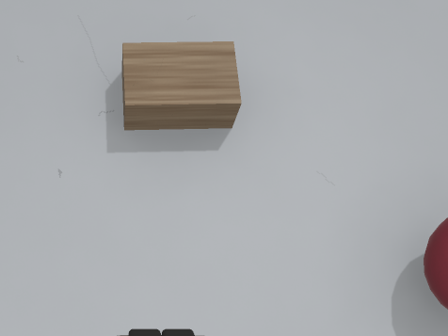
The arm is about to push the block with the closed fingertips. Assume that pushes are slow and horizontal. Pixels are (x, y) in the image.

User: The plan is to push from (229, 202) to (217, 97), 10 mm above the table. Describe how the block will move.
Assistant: It slides, and turns counterclockwise by about 30° (seen from above).

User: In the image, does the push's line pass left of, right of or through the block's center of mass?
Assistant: Right of it

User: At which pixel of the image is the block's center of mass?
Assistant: (178, 86)

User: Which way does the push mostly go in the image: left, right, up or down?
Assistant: up
